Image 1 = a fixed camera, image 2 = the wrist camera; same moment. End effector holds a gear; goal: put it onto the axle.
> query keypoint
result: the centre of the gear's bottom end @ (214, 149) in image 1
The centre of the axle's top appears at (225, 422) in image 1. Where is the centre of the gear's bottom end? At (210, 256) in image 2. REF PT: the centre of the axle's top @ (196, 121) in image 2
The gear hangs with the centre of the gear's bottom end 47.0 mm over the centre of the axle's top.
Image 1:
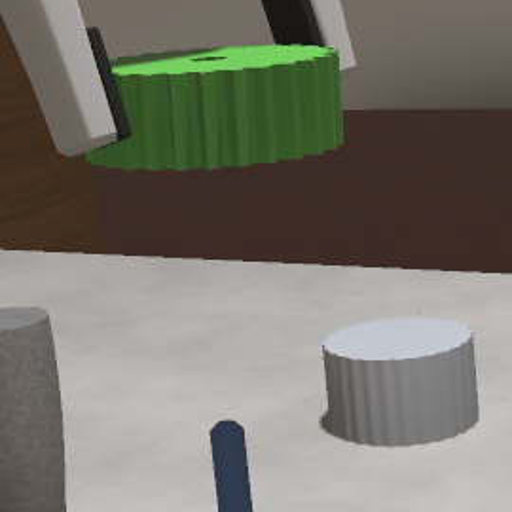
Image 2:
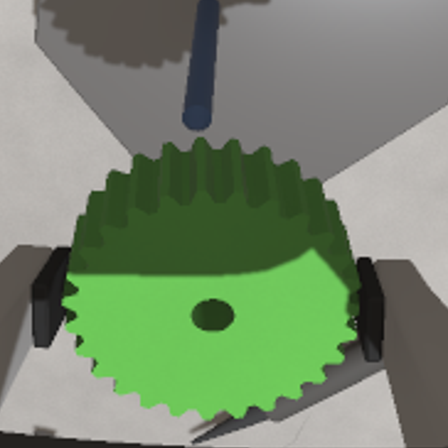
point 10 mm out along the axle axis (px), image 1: (219, 367)
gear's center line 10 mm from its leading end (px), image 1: (210, 90)
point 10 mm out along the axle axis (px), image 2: (194, 145)
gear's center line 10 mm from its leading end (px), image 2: (211, 294)
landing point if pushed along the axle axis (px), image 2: (217, 120)
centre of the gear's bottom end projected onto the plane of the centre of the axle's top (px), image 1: (242, 415)
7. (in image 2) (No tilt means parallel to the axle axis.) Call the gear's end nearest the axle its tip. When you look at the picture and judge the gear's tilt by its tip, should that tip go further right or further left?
The tip should go further right.
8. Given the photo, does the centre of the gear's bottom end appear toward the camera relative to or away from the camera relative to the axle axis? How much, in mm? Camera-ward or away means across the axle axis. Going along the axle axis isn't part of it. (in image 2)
0.6 mm toward
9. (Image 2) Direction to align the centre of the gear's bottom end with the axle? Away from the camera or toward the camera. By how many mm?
0.6 mm away
